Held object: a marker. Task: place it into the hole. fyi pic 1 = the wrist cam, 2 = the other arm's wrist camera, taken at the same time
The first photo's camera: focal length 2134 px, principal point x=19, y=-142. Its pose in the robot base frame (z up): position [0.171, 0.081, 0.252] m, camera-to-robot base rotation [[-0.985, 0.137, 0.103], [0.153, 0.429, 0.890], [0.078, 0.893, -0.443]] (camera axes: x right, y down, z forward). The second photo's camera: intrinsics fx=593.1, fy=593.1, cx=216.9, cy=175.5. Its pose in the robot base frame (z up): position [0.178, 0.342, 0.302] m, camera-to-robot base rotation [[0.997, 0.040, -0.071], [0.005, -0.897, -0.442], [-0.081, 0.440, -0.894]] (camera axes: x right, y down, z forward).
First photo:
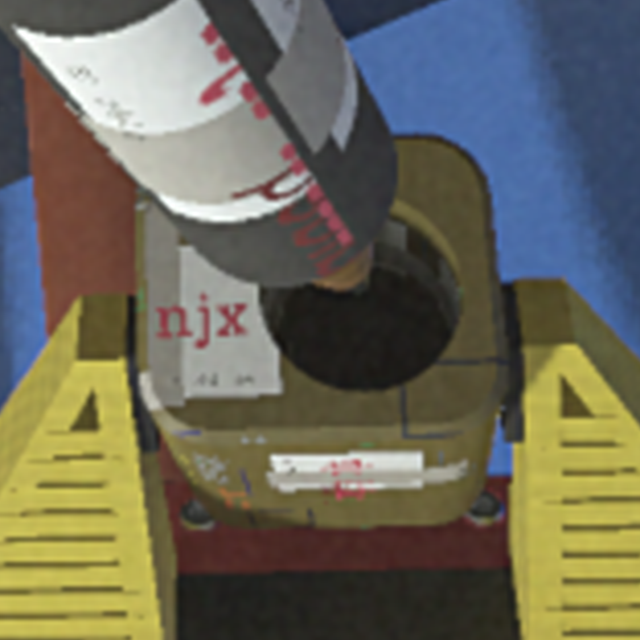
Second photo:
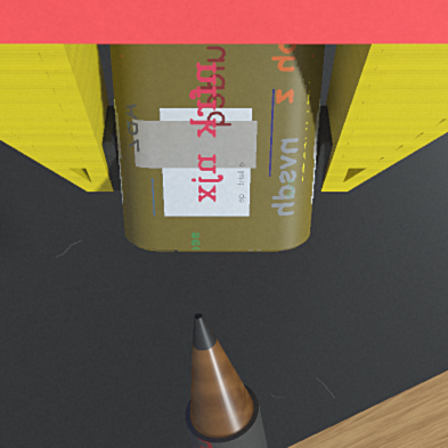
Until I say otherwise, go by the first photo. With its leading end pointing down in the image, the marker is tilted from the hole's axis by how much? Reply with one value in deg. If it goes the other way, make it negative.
2

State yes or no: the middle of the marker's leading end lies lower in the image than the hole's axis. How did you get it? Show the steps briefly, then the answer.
Leading end at x=357, y=282, hole at x=359, y=290
Gap along the axis ≈ 21.2 mm
Pushed straight in, it lands at x=361, y=339
Its miss has a component of 49.0 px down in the image
Scale that way ≈ 10.6 px/mm
Offset = 49.0 / 10.6 = 4.6 mm
Final answer: yes
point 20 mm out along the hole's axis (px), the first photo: x=355, y=233
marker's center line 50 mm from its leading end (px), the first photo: x=208, y=66
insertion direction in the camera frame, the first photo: [0.16, 0.43, 0.89]
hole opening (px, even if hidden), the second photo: x=196, y=215
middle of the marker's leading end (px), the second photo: x=198, y=316
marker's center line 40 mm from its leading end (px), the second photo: x=229, y=442
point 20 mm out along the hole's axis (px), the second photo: x=198, y=297
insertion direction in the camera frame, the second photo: [0.00, -0.90, -0.44]
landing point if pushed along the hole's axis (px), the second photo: x=196, y=227

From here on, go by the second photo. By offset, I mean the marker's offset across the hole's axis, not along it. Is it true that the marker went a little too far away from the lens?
No
